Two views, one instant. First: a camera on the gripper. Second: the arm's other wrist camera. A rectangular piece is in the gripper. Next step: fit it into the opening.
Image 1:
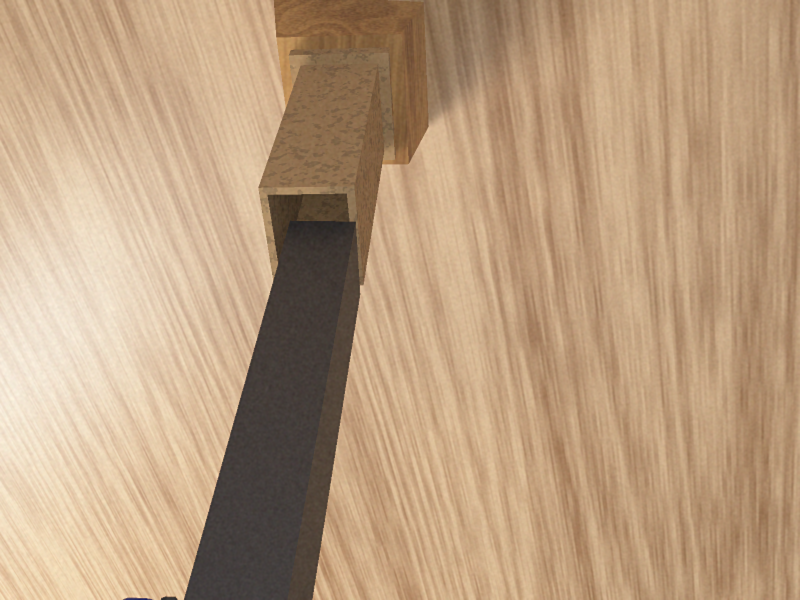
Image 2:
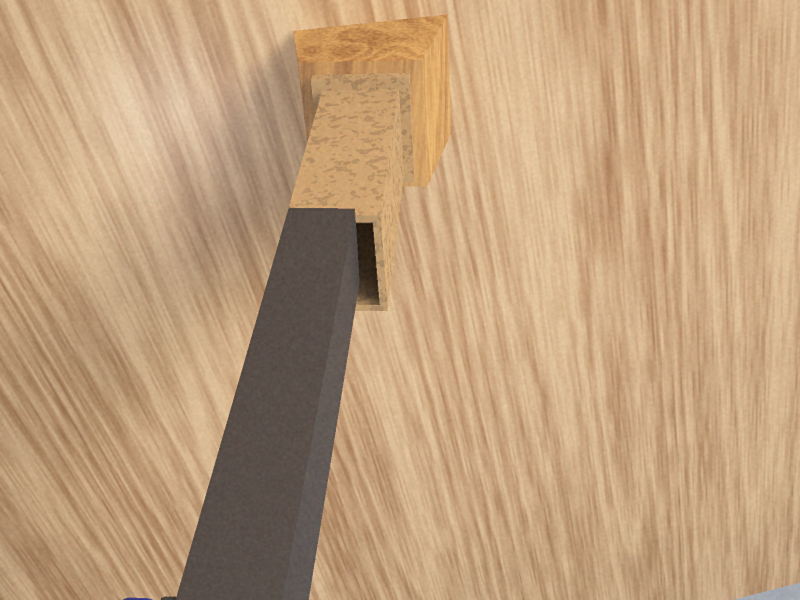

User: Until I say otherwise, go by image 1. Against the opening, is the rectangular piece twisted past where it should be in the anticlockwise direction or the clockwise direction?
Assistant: clockwise

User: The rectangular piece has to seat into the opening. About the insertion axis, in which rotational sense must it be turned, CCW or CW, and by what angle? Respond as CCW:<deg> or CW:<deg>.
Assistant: CCW:1.6

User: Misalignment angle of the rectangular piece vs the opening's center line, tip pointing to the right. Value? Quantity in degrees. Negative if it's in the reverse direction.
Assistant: 0.0

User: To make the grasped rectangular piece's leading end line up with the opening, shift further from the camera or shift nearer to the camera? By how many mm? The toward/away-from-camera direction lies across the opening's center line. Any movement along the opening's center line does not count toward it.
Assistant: Nearer, 3 mm
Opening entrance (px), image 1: (312, 238)
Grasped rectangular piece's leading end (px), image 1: (326, 258)
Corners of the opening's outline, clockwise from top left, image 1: (267, 194), (346, 193), (355, 279), (280, 279)
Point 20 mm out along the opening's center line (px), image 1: (293, 318)
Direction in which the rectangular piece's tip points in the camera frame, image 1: [0.06, -0.60, 0.80]
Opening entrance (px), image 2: (338, 265)
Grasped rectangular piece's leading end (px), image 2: (325, 246)
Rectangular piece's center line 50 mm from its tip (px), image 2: (271, 490)
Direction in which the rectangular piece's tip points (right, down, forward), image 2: [0.06, -0.60, 0.80]
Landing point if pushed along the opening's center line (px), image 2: (325, 245)
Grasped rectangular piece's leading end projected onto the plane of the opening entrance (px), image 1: (326, 258)

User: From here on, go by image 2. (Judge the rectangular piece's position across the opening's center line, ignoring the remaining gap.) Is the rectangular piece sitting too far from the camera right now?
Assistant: No

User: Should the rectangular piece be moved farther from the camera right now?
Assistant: Yes
